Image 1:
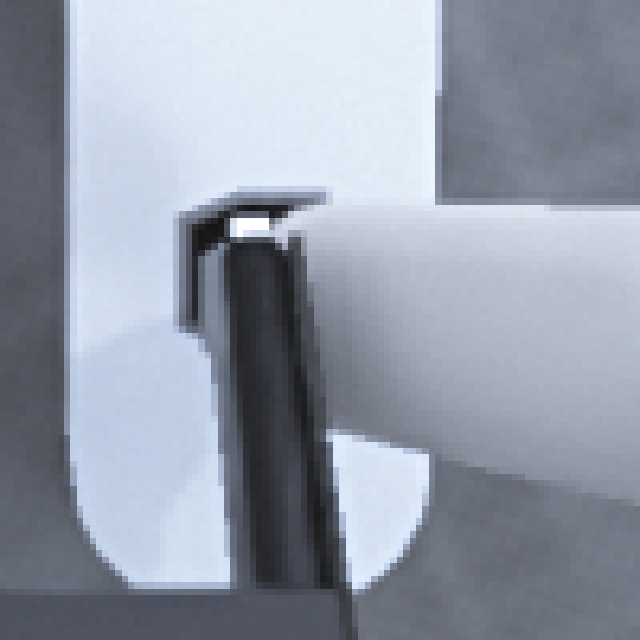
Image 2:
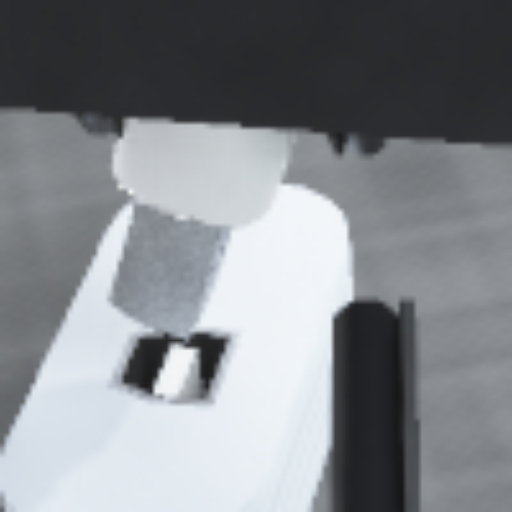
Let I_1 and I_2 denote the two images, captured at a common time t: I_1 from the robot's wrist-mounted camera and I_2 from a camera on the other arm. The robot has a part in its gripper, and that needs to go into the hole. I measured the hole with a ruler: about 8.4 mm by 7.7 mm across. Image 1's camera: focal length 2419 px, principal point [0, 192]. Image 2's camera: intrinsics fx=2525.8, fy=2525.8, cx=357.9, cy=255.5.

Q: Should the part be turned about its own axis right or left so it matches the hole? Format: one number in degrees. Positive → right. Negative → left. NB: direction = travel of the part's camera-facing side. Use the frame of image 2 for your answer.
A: 0.4
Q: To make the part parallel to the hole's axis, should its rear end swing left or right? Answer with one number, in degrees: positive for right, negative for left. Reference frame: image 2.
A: -19.1
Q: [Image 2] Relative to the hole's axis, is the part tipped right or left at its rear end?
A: right
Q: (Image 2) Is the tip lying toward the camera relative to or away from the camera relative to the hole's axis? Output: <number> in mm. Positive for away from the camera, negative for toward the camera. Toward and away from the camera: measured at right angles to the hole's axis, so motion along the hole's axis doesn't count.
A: -0.4
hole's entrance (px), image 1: [253, 272]
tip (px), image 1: [259, 302]
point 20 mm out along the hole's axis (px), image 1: [292, 335]
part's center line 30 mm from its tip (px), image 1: [526, 336]
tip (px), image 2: [159, 302]
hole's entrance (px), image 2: [173, 363]
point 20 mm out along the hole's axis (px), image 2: [147, 166]
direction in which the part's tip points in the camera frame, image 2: [-0.27, 0.80, 0.54]
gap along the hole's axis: 6.9 mm
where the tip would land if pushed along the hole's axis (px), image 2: [167, 367]
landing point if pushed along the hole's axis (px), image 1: [247, 281]
